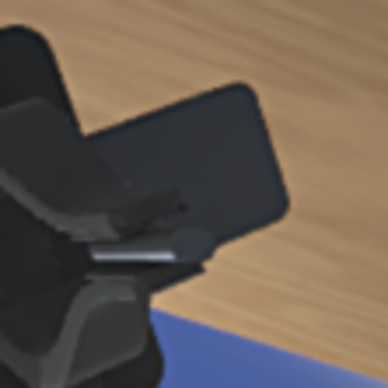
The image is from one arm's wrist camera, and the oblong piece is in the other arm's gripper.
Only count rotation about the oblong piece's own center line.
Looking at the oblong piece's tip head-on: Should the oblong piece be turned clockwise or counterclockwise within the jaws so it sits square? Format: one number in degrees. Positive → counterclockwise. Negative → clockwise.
27
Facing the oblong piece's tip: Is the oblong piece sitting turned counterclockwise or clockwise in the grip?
Clockwise
